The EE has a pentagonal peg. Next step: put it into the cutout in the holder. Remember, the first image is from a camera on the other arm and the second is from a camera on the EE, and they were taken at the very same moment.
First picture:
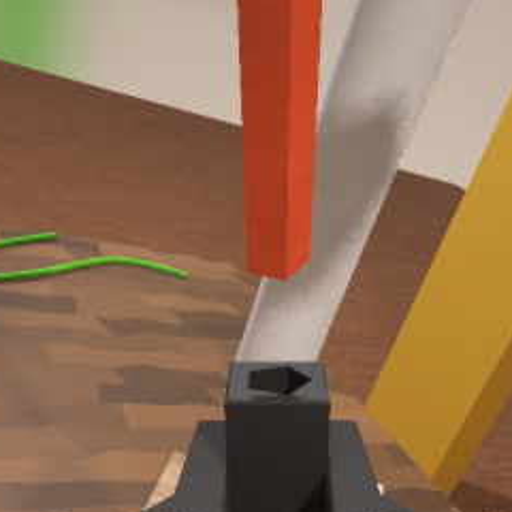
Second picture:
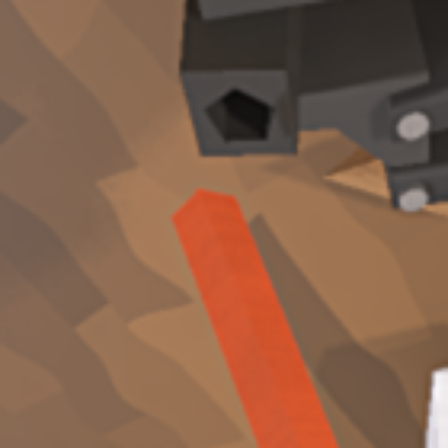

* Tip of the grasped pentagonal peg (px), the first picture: (275, 260)
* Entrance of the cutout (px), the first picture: (277, 379)
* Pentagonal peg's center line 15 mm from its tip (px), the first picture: (275, 149)
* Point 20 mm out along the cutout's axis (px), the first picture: (277, 231)
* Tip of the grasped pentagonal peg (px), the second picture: (205, 214)
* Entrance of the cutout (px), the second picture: (241, 117)
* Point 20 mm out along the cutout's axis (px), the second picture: (234, 242)
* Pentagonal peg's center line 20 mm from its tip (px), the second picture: (254, 338)
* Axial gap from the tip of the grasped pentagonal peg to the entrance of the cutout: 15 mm
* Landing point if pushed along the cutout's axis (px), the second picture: (211, 119)
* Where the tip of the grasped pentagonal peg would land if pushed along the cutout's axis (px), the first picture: (275, 367)

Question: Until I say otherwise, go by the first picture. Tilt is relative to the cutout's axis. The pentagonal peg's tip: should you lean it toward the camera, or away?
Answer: toward

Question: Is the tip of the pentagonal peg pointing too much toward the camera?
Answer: No

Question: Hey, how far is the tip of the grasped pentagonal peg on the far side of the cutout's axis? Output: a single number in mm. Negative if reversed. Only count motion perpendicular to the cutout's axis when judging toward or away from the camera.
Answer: +4

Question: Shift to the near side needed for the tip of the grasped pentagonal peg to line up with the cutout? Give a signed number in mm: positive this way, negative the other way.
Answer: +4

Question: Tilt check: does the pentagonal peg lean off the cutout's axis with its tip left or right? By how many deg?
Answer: 0.2 degrees left

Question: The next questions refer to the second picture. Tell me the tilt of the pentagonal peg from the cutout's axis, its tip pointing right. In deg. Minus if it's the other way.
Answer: -20.0

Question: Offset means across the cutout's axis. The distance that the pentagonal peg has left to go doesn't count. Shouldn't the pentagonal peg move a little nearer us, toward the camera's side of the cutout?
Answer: Yes

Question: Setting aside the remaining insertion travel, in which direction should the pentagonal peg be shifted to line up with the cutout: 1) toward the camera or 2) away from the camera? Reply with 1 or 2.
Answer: 1
